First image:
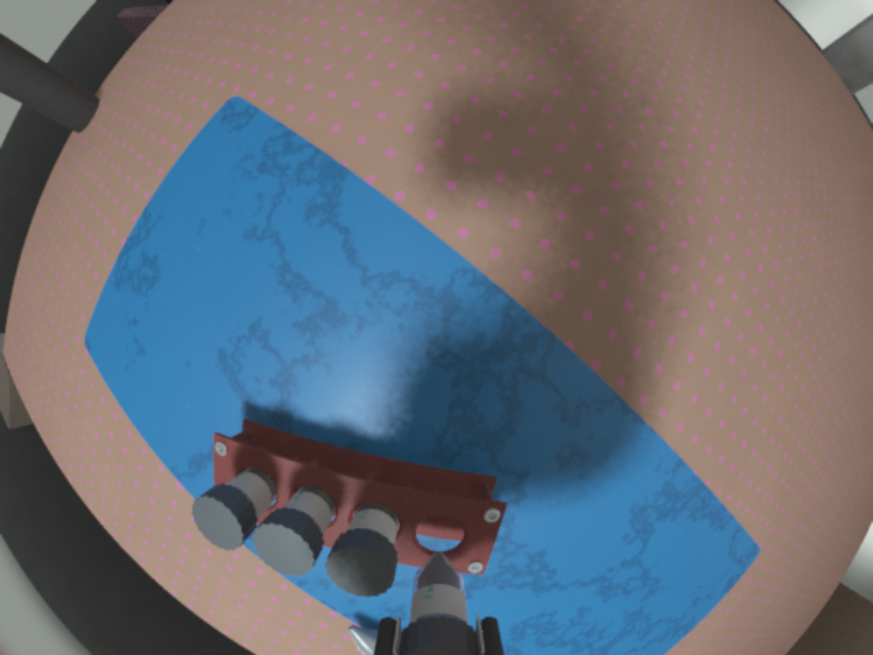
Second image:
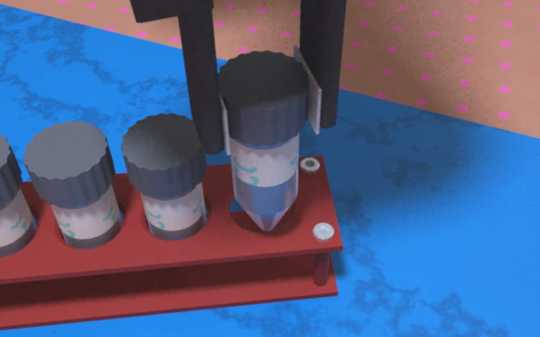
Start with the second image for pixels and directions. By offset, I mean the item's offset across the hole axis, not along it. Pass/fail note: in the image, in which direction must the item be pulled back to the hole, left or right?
Left

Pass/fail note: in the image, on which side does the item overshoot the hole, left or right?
Right

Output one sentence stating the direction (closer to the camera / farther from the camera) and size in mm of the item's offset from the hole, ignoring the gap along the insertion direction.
The item is 9.8 mm closer to the camera.

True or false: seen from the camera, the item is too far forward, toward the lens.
True
